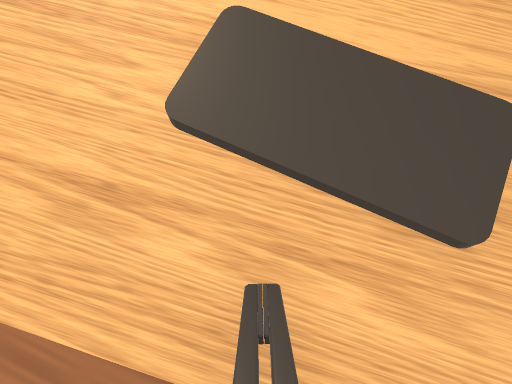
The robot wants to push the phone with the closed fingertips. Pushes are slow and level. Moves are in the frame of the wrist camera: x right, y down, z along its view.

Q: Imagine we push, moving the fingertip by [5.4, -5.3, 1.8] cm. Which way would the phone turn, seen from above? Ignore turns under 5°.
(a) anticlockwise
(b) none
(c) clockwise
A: a

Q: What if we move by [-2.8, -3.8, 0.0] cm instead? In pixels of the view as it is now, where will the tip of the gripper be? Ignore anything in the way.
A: [189, 189]
